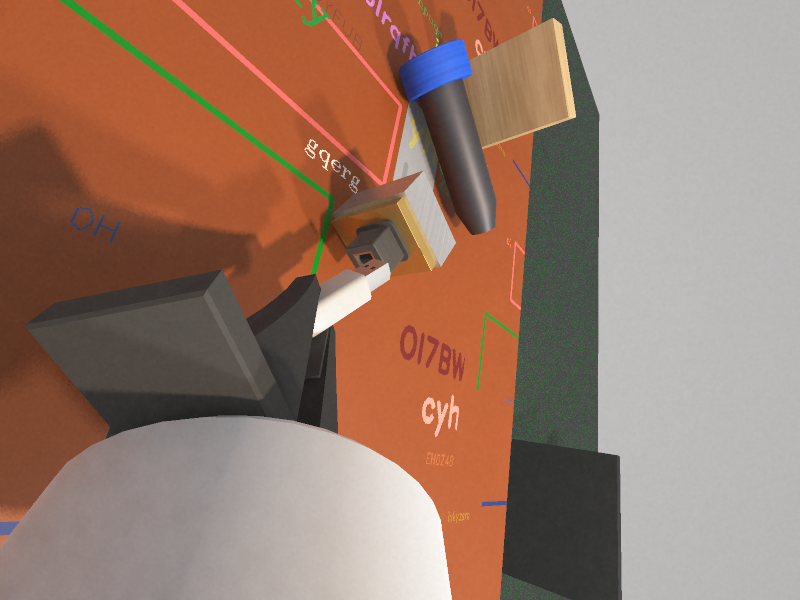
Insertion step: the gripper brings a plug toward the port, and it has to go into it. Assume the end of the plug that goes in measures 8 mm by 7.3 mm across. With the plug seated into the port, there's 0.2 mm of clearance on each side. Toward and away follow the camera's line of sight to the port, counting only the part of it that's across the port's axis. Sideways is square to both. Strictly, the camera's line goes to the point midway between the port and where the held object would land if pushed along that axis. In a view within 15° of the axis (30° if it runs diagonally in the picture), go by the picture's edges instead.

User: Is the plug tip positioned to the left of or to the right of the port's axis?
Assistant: right
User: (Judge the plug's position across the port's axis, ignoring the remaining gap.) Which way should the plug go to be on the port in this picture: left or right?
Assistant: left
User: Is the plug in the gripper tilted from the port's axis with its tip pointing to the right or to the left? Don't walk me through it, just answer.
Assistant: right
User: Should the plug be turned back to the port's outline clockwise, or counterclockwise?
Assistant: counterclockwise
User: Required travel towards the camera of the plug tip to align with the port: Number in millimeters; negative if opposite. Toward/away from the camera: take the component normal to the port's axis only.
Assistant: -13.5
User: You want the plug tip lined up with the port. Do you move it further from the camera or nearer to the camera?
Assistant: further
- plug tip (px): (383, 269)
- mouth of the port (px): (367, 262)
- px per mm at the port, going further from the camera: 1.6
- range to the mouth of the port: 16.1 cm
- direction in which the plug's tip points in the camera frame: [0.69, -0.48, 0.54]
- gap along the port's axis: 9.2 mm
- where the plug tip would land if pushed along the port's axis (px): (394, 254)
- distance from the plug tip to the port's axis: 15.0 mm
